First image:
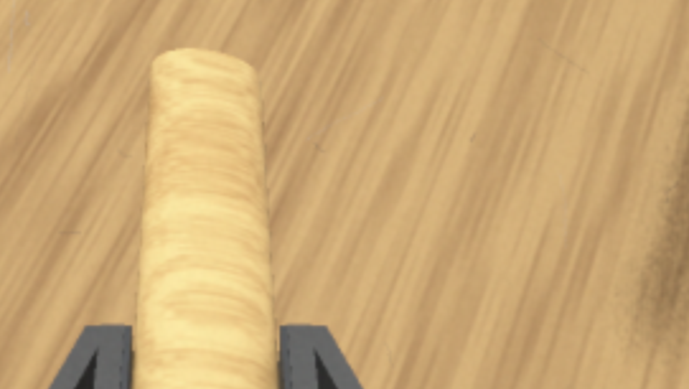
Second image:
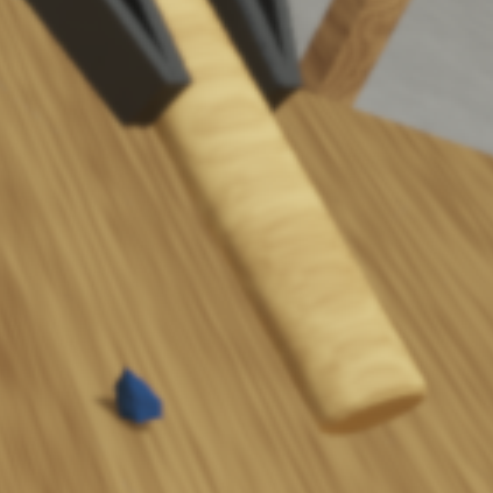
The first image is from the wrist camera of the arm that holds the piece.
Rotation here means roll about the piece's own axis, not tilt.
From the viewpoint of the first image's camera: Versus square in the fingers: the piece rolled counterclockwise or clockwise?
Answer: clockwise
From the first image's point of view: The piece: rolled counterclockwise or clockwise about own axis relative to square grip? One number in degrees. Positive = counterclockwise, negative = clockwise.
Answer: -15.0
